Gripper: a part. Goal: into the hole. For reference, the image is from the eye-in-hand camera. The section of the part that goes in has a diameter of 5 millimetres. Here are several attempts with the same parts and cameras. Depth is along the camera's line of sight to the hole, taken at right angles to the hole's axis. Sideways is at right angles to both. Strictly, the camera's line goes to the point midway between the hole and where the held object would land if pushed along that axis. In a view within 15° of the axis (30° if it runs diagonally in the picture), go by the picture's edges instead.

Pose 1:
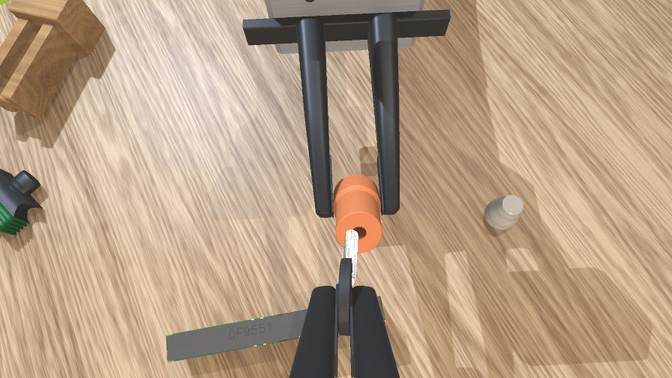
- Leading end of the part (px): [351, 235]
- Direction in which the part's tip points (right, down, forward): [0.08, -0.38, 0.92]

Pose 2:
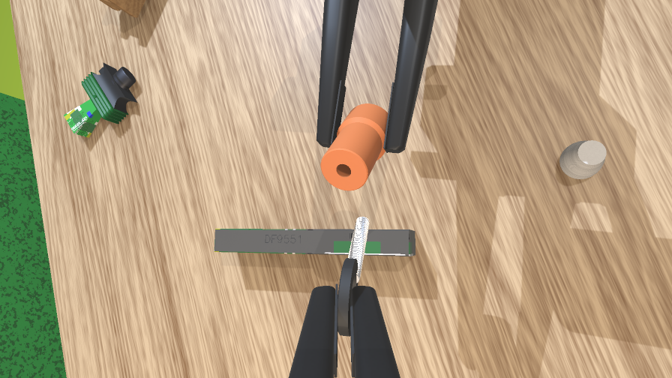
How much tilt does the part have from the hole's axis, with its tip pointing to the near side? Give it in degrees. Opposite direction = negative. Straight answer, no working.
-6
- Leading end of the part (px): [362, 221]
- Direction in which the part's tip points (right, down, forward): [0.17, -0.53, 0.83]

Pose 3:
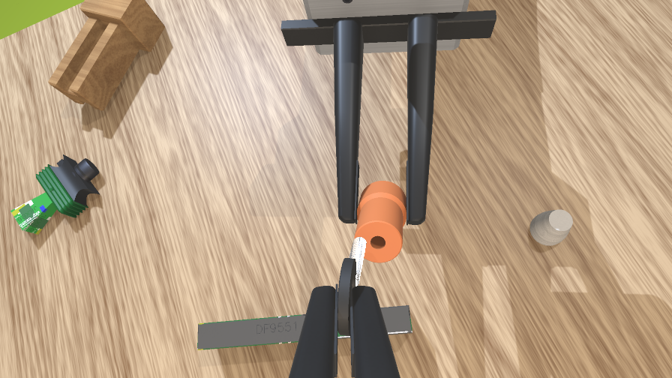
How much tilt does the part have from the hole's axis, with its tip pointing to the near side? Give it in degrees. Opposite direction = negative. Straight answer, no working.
-5
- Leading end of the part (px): [359, 242]
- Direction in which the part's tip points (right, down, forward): [0.15, -0.30, 0.94]

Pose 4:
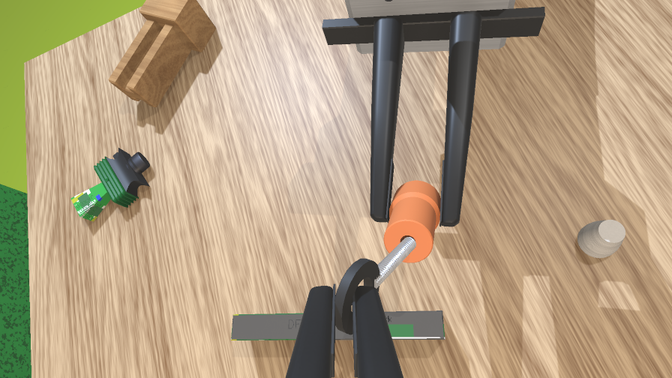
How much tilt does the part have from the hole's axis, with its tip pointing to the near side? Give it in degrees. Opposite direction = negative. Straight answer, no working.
2
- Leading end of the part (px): [410, 243]
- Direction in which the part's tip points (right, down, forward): [0.56, -0.32, 0.77]

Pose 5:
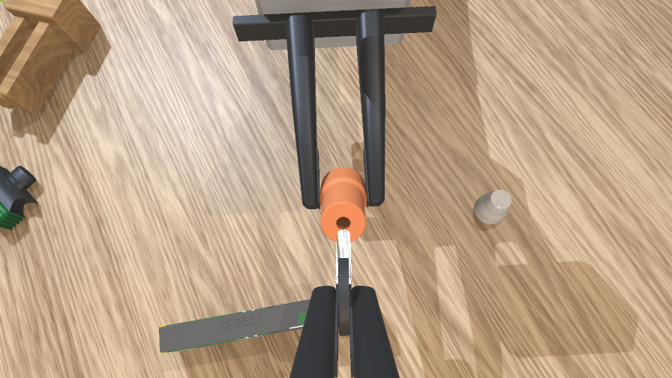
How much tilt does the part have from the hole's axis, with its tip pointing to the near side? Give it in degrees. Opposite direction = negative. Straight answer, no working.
0
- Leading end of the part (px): [343, 235]
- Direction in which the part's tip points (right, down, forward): [0.01, -0.38, 0.92]

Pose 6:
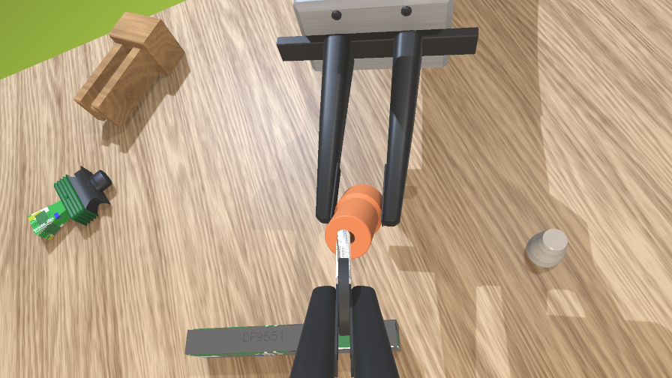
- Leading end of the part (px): [343, 235]
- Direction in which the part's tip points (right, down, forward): [0.01, -0.38, 0.92]
